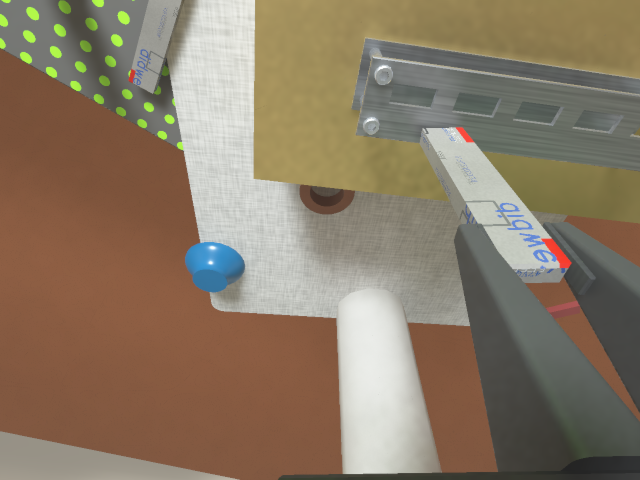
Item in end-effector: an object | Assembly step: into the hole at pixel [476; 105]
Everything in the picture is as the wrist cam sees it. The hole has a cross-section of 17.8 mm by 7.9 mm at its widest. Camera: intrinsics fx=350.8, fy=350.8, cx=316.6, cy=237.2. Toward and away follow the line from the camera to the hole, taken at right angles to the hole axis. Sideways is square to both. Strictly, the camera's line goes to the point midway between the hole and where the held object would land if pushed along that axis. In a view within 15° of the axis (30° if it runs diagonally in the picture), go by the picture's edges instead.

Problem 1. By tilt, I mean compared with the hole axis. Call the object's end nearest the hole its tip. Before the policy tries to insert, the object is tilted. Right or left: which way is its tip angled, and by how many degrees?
Left, 2 degrees
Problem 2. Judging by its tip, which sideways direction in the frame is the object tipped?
Left
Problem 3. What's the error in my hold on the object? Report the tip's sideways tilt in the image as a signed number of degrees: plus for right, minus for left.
-2°
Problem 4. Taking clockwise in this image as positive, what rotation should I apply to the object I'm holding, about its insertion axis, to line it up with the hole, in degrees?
+8°
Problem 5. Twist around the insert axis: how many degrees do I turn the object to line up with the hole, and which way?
8°, clockwise
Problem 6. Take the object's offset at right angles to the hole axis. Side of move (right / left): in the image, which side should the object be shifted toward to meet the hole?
Right
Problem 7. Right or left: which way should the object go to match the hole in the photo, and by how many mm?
Right, 17.2 mm
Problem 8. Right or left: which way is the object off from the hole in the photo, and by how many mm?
Left, 17.2 mm
